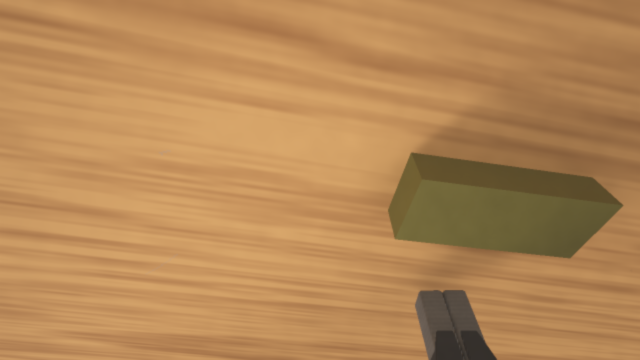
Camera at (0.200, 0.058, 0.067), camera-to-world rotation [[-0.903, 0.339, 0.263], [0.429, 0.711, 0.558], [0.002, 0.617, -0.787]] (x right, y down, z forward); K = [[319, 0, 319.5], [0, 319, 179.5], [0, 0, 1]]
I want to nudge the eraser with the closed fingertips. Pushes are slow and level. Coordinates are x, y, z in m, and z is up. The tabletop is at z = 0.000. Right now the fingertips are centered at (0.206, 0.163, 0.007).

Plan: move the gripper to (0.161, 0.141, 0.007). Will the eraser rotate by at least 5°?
Yes
